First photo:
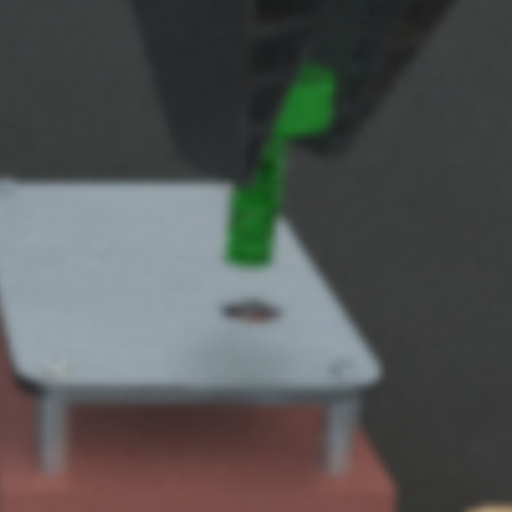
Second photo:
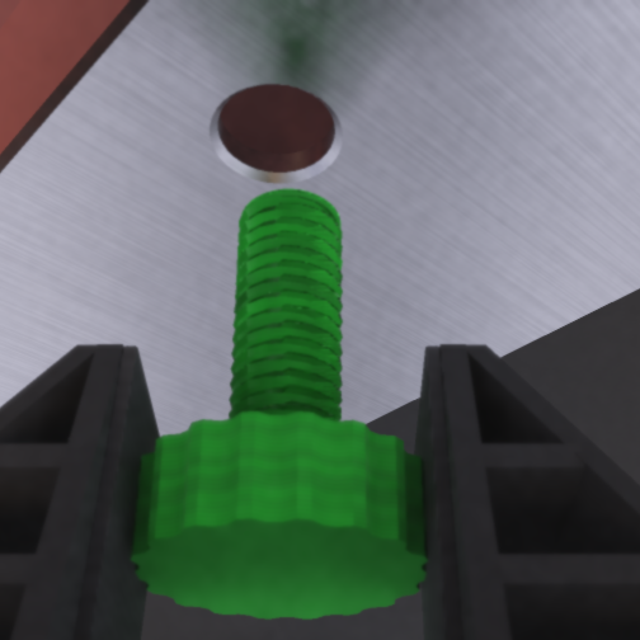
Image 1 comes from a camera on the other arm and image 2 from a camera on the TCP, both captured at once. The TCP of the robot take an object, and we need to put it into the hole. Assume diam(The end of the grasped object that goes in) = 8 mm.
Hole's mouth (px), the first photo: [251, 310]
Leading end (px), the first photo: [248, 261]
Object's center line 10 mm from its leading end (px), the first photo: [254, 197]
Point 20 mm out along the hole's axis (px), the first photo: [264, 183]
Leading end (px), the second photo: [290, 221]
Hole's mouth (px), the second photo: [276, 136]
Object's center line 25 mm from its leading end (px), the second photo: [282, 523]
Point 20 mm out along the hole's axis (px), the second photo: [268, 350]
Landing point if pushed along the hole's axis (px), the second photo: [292, 142]
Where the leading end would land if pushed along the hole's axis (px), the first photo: [243, 311]
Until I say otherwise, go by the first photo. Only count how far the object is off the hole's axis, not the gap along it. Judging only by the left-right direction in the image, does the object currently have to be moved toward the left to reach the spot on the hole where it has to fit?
No
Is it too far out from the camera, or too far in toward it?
Too far in toward the camera, 0.7 mm.
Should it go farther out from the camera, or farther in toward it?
Farther out from the camera, 0.7 mm.
